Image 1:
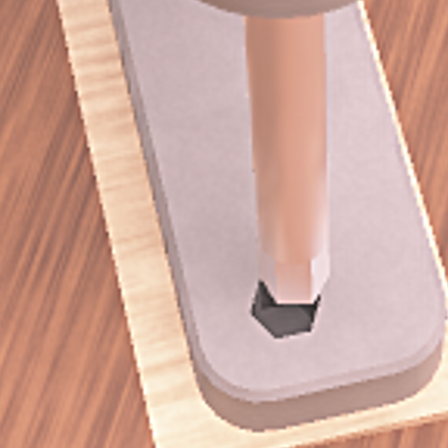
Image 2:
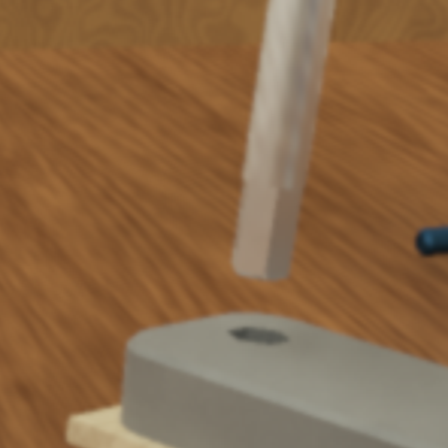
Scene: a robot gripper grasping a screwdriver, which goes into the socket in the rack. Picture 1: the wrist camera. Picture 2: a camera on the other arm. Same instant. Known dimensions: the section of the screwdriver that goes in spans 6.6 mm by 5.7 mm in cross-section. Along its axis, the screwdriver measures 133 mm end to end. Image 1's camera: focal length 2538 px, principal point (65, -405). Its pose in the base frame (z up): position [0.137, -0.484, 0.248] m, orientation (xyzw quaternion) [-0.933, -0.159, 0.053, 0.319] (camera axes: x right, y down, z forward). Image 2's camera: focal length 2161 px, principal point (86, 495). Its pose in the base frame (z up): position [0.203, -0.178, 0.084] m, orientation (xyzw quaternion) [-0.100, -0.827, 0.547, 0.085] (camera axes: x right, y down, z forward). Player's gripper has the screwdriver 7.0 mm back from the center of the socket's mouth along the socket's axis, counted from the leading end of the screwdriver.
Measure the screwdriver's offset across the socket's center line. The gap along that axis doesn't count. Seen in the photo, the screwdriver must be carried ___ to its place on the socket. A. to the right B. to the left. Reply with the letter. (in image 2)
A

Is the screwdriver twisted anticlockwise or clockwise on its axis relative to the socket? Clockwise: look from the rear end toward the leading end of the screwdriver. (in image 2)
Clockwise

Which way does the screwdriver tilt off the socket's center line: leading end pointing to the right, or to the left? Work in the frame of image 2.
Left

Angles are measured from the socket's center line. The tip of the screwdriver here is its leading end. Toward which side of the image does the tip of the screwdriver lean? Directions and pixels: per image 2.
Left
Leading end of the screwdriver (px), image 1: (294, 277)
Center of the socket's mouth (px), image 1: (285, 304)
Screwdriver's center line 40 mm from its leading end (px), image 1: (286, 70)
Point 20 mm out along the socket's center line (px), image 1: (284, 221)
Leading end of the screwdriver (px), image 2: (259, 272)
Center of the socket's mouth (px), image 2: (259, 335)
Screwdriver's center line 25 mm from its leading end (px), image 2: (296, 36)
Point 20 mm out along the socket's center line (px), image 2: (280, 150)
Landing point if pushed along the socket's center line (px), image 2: (252, 336)
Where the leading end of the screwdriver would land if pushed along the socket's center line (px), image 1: (294, 305)

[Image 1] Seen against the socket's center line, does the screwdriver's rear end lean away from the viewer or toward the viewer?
Away

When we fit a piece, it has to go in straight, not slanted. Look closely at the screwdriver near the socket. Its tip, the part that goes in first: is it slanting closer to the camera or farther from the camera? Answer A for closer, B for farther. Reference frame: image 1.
A
